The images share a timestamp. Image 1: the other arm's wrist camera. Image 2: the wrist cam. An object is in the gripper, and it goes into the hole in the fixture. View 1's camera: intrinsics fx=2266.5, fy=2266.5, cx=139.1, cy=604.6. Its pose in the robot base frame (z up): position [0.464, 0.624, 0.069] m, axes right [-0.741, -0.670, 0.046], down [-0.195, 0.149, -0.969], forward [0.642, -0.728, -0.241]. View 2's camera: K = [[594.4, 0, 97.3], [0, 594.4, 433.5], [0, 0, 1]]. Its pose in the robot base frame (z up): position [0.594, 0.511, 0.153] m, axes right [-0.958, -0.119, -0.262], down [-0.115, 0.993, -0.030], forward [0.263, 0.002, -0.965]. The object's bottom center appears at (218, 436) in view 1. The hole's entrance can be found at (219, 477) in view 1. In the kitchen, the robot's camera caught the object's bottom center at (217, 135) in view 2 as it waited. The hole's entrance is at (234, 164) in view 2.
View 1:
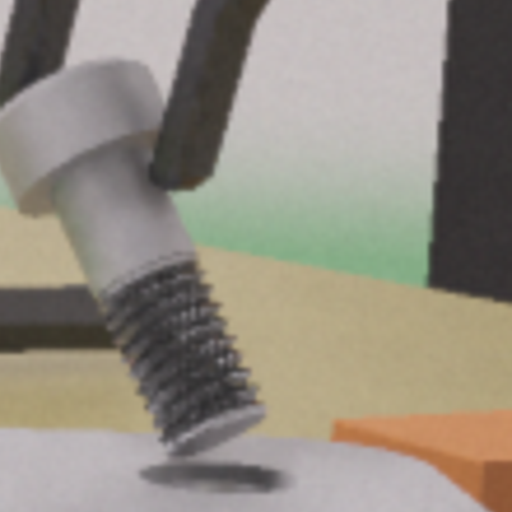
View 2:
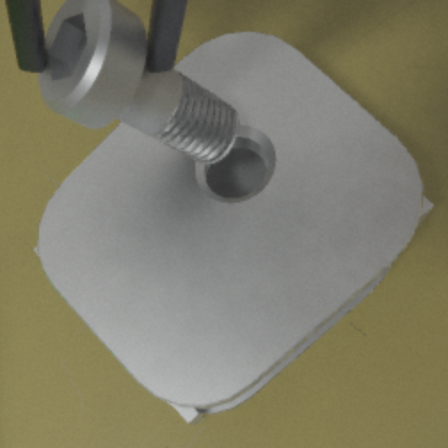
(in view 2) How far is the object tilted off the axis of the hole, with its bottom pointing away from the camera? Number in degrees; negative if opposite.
-4
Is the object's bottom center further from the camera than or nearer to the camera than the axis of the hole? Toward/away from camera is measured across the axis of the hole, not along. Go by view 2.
further
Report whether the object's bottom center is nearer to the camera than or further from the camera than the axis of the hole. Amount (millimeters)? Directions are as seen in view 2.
further, 5 mm
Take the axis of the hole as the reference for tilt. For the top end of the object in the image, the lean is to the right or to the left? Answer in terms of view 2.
left
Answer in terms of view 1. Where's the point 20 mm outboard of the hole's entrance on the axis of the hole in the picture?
(230, 276)
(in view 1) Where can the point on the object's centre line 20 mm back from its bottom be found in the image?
(139, 262)
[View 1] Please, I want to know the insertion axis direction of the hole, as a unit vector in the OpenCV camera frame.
[-0.05, 0.97, 0.24]
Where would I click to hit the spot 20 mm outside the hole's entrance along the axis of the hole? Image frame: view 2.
(230, 111)
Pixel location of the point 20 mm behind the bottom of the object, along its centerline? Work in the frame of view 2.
(149, 96)
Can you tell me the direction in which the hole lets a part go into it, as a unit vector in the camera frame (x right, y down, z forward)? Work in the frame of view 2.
[0.26, 0.03, 0.96]
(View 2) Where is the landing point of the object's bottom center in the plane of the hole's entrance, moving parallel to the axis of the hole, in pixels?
(218, 143)
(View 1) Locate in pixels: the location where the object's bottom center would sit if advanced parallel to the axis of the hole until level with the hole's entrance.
(217, 466)
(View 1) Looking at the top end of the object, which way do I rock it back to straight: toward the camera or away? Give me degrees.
Toward the camera, 20°
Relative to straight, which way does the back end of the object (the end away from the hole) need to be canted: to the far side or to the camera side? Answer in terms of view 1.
Camera side
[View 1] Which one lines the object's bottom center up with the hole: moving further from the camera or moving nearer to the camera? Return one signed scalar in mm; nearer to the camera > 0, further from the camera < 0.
6
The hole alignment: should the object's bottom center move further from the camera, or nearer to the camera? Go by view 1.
nearer
